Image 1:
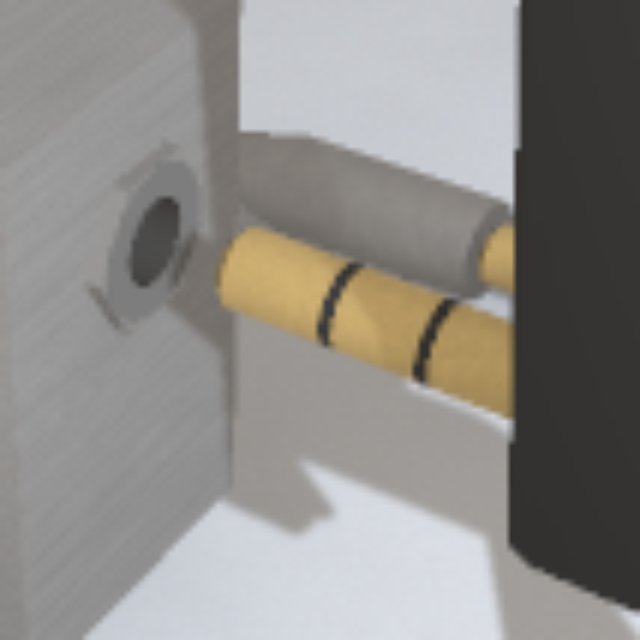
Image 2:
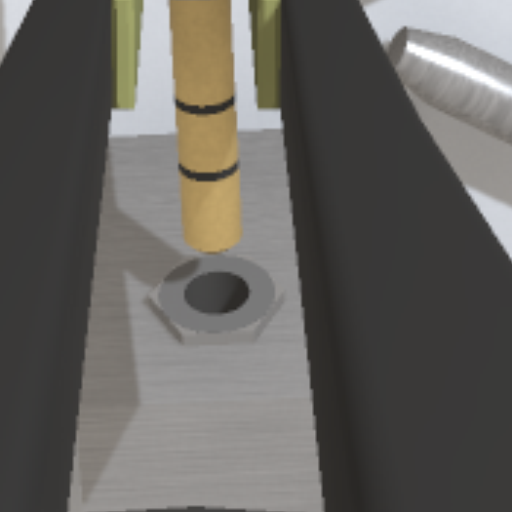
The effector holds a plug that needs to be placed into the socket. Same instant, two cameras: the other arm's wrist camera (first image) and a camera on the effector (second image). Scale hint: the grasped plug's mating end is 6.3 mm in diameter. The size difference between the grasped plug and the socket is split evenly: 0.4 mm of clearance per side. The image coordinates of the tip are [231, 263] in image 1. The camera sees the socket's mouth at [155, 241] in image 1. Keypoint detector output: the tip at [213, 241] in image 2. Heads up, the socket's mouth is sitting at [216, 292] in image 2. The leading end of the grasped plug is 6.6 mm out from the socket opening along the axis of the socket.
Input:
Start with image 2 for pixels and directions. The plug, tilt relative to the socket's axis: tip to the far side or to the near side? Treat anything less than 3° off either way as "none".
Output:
none

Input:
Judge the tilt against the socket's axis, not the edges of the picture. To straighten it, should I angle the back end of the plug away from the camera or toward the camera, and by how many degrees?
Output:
Toward the camera, 2.1 degrees
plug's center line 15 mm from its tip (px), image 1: [416, 333]
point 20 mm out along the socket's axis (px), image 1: [395, 325]
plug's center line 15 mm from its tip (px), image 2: [205, 112]
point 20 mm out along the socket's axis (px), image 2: [207, 127]
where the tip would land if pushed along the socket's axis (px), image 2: [216, 294]
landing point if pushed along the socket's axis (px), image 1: [155, 237]
